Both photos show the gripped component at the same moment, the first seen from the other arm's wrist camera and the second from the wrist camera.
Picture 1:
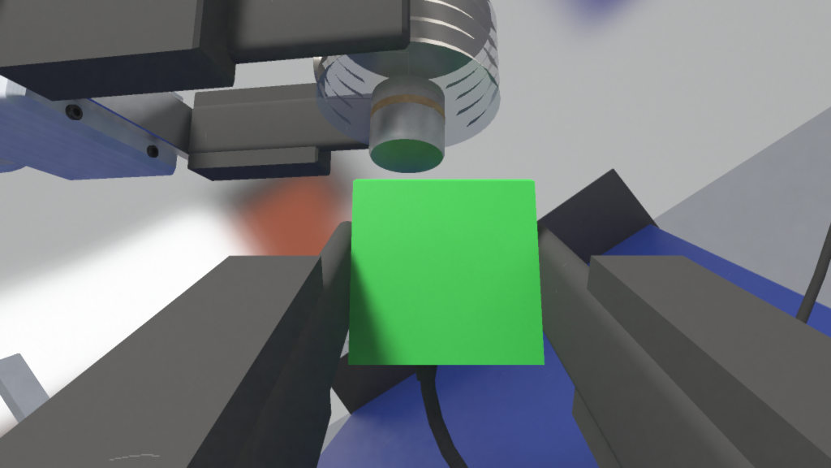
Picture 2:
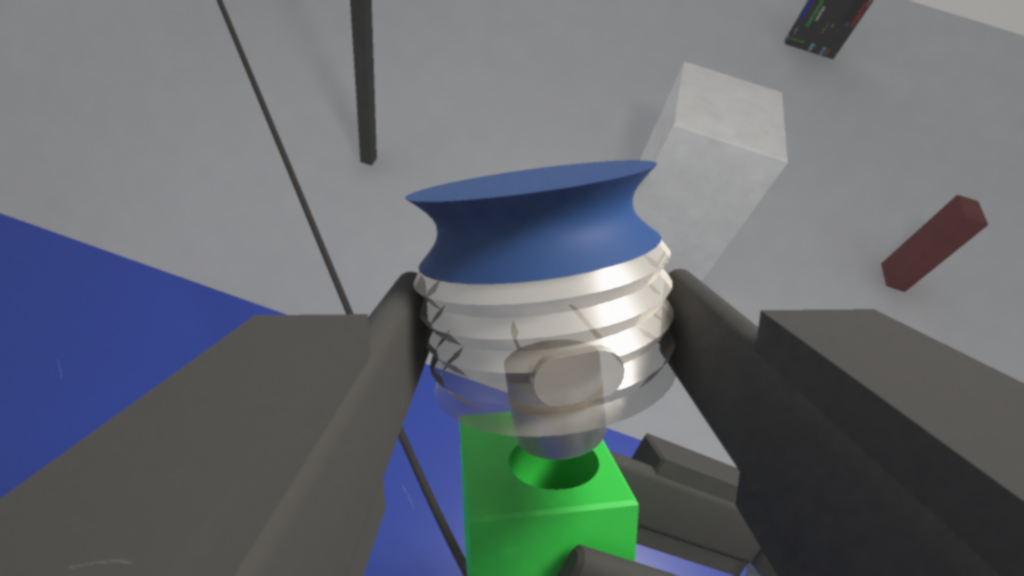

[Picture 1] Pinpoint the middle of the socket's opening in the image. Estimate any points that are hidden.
[425, 194]
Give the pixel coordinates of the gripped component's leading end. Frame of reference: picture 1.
[406, 157]
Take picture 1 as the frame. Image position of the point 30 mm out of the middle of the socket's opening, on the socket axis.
[424, 102]
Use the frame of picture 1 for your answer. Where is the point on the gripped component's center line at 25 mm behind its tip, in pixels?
[408, 87]
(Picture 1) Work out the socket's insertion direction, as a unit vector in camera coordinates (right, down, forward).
[0.00, 0.98, -0.18]
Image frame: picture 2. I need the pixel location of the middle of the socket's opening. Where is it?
[553, 460]
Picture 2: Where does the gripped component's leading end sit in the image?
[560, 433]
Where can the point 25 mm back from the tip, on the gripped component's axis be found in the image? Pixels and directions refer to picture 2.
[549, 342]
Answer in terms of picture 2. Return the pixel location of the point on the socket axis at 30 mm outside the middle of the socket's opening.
[554, 358]
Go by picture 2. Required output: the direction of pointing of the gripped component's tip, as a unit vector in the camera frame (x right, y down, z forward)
[0.13, 0.95, 0.28]
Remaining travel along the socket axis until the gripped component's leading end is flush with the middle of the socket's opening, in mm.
11.7 mm
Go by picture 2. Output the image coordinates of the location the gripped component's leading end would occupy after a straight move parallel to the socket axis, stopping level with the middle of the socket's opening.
[559, 473]
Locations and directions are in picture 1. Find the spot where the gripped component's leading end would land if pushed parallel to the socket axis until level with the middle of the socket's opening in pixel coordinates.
[406, 194]
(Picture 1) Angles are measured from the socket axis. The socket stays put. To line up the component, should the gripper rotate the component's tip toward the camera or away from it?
Rotate the tip 7.0° away from the camera.
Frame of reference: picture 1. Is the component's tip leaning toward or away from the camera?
It's leaning toward the camera.
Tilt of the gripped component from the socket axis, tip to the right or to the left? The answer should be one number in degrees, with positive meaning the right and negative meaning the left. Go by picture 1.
-1.0
